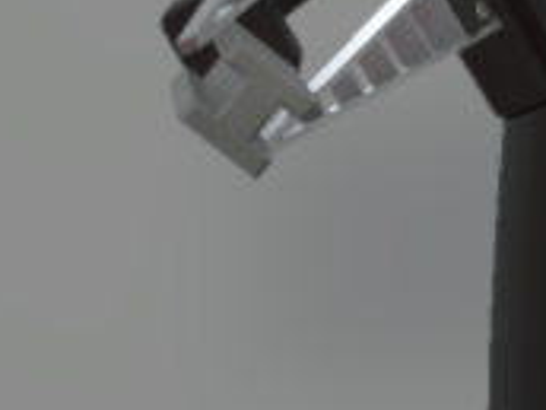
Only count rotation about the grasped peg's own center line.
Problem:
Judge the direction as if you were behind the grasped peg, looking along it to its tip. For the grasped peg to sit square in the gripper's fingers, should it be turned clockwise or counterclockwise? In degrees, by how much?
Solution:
Counterclockwise, 20.3 deg
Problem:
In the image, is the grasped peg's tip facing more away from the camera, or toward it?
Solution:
Toward
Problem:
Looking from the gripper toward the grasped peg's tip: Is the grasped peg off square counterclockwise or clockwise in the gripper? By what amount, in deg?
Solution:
Clockwise, 20.3 deg
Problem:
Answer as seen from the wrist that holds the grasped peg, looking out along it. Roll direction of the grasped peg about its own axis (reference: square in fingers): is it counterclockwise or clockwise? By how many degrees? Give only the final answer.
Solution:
Clockwise, 20.3 deg
